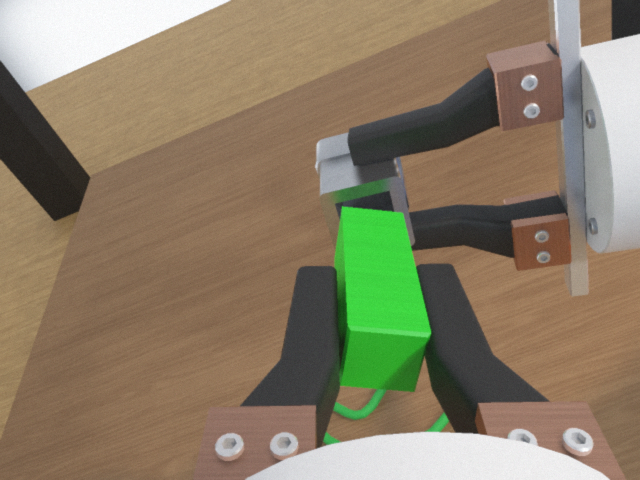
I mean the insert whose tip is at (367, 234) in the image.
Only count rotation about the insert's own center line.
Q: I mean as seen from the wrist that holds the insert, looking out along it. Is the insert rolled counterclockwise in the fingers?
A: No
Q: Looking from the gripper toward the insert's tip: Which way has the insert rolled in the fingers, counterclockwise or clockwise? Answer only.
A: Clockwise
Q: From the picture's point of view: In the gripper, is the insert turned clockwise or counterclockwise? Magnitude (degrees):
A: 8.1 deg clockwise
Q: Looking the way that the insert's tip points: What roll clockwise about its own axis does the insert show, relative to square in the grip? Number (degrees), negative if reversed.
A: 8.1
